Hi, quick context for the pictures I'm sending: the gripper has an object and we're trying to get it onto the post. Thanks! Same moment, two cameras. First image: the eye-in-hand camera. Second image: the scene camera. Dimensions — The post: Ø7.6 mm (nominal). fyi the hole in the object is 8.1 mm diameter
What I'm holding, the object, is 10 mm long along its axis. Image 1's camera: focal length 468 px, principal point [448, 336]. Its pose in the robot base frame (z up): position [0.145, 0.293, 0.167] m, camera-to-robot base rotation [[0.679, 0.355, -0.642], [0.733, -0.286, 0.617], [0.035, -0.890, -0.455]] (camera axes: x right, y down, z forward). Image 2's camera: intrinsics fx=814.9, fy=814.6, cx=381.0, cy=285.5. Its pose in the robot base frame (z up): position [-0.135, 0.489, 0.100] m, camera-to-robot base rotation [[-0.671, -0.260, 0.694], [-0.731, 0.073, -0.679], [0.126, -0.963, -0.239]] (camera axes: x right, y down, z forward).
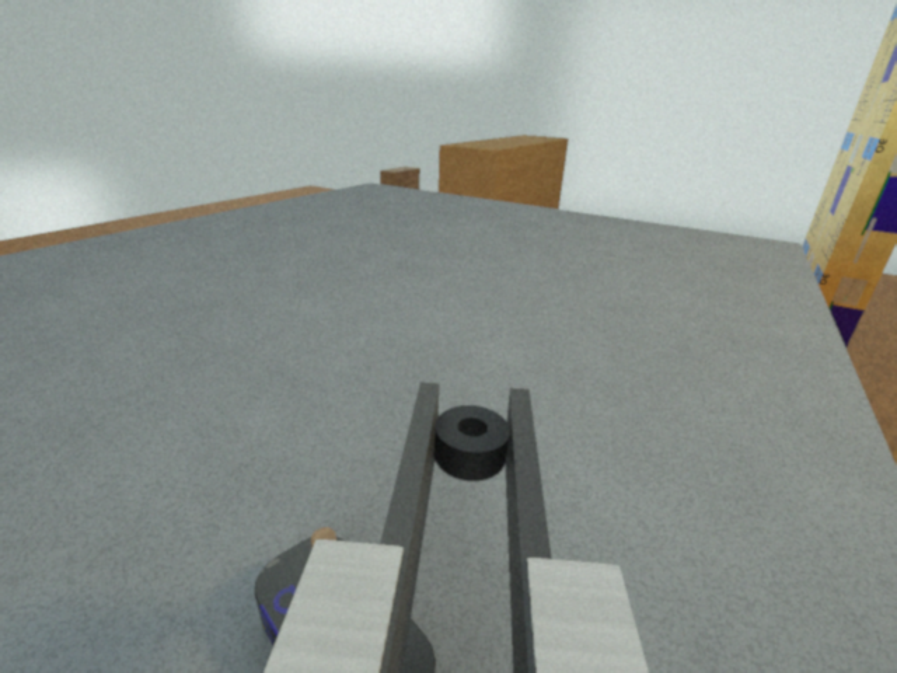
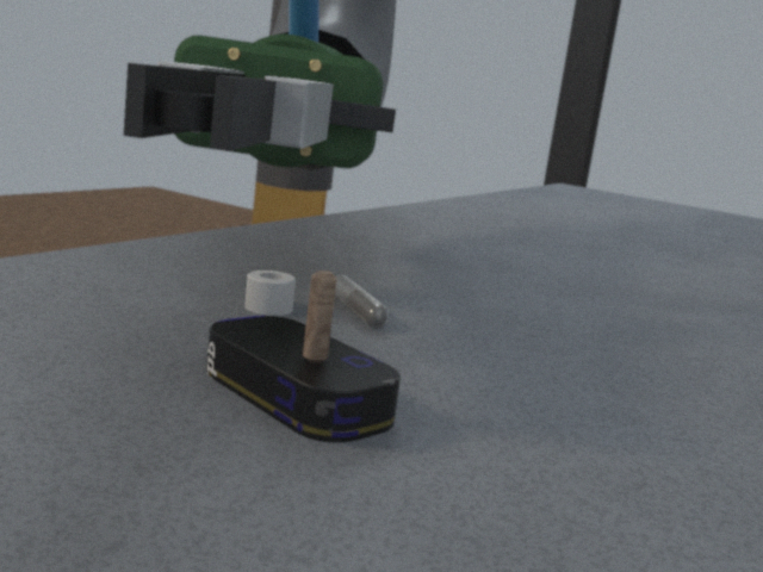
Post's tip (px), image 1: [323, 533]
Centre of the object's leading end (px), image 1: [469, 456]
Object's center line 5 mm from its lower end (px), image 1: [471, 441]
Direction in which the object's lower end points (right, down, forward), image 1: [-0.06, 0.89, 0.45]
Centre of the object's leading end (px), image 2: [188, 128]
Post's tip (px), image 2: [324, 272]
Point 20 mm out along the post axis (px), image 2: [332, 206]
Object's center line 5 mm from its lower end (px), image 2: [189, 111]
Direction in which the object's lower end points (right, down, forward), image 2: [-0.10, 0.97, 0.24]
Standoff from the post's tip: 37 mm
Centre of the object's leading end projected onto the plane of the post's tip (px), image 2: [180, 251]
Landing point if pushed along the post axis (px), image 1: [463, 548]
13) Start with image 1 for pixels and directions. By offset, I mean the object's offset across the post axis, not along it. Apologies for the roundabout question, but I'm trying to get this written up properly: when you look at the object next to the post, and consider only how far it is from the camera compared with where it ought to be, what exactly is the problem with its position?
It's too close to the camera
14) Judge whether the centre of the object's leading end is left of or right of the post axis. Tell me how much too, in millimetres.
Right, 43 mm
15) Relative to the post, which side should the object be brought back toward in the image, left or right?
Left
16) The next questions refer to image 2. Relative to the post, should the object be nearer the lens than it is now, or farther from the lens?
Nearer
